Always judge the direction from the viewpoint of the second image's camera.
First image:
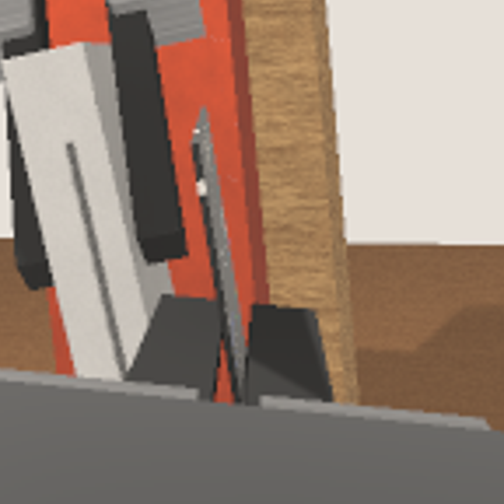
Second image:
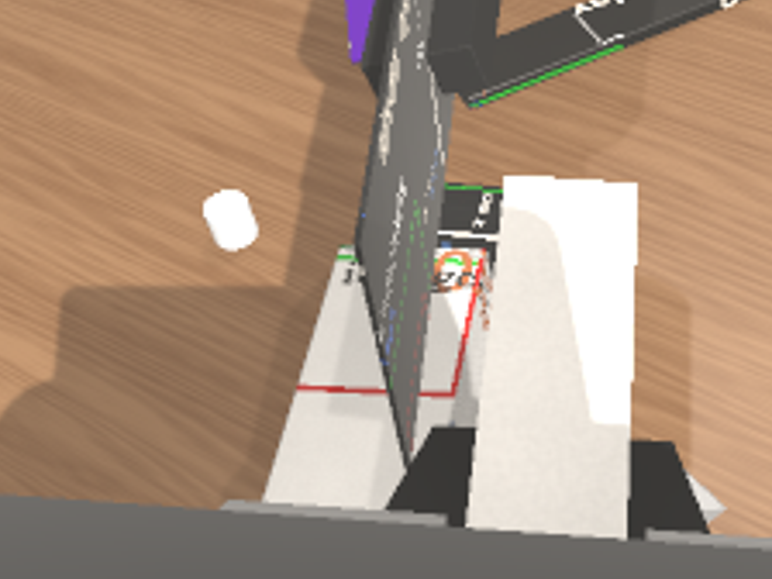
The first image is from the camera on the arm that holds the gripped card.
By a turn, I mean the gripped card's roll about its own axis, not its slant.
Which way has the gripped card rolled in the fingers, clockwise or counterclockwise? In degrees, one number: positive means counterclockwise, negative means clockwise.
-15
